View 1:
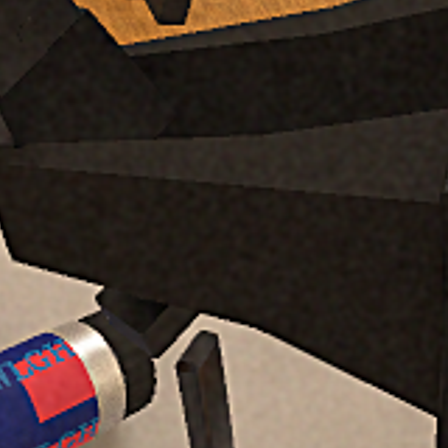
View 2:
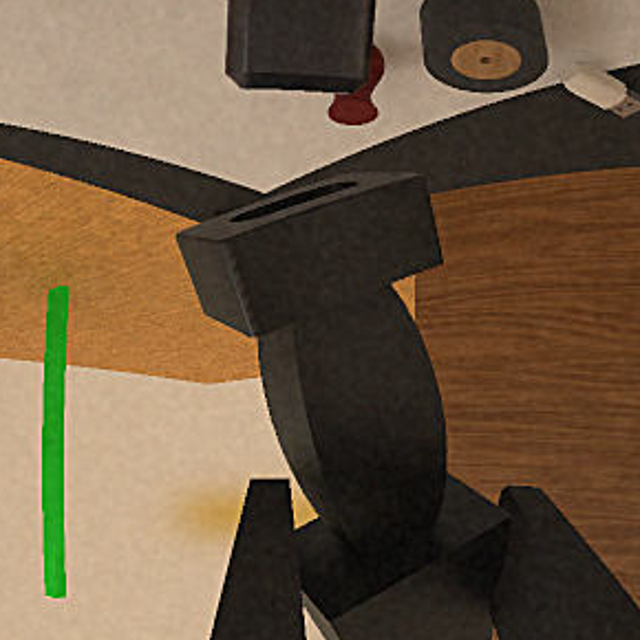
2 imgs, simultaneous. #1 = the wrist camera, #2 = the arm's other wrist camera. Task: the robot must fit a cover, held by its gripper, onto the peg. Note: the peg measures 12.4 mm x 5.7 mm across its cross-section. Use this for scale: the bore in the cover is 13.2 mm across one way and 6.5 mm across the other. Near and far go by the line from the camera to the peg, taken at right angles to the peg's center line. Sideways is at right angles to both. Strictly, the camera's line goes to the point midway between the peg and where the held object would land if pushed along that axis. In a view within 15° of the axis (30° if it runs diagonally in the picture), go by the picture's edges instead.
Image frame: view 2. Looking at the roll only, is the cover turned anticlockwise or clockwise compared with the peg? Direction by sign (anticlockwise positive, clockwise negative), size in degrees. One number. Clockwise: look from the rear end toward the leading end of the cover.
-23
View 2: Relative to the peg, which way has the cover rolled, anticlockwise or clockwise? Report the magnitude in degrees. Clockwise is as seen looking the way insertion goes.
Clockwise, 23°
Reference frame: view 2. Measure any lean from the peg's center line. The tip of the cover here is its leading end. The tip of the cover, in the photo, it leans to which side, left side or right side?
left
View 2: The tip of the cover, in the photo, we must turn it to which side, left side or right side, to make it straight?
right
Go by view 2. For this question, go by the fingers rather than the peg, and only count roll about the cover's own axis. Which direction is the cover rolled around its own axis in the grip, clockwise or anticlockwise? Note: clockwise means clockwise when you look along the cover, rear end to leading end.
Clockwise
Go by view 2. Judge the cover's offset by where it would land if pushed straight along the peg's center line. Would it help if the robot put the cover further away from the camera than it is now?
No
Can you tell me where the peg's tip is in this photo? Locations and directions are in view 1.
(196, 346)
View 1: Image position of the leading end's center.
(171, 302)
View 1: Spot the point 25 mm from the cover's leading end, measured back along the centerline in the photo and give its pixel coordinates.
(126, 222)
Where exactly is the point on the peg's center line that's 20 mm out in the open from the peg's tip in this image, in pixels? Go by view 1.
(179, 263)
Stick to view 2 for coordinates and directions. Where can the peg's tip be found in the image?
(296, 90)
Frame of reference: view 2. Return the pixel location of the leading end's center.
(294, 200)
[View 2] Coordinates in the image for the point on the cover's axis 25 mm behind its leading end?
(355, 414)
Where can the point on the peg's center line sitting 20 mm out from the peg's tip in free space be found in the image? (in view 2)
(285, 295)
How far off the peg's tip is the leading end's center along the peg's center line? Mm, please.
11 mm
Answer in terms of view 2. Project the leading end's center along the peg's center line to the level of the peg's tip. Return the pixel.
(300, 92)
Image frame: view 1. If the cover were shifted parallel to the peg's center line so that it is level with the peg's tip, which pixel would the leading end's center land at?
(180, 345)
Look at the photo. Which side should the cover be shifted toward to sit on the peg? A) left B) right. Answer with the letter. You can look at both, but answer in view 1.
B
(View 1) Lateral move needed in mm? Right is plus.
3 mm
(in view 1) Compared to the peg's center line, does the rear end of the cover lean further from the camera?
No
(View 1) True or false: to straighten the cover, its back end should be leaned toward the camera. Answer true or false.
false
